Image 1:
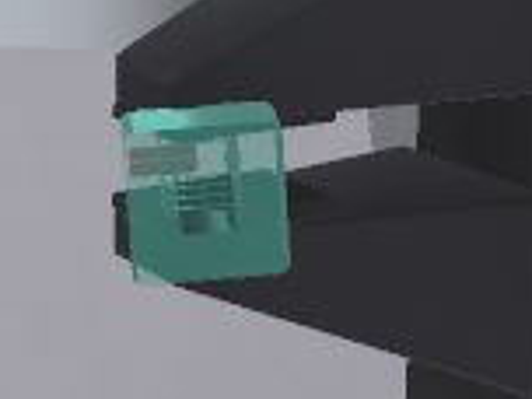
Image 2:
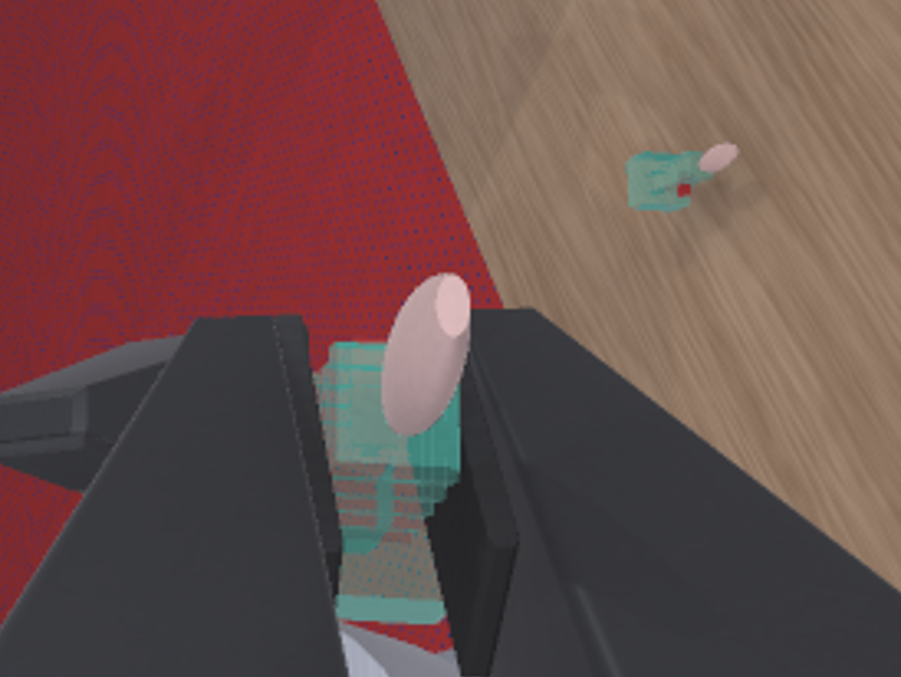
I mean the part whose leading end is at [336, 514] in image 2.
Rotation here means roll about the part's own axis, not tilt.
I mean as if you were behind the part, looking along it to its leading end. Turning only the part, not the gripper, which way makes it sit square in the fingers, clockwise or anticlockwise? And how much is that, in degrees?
Anticlockwise, 5.2°
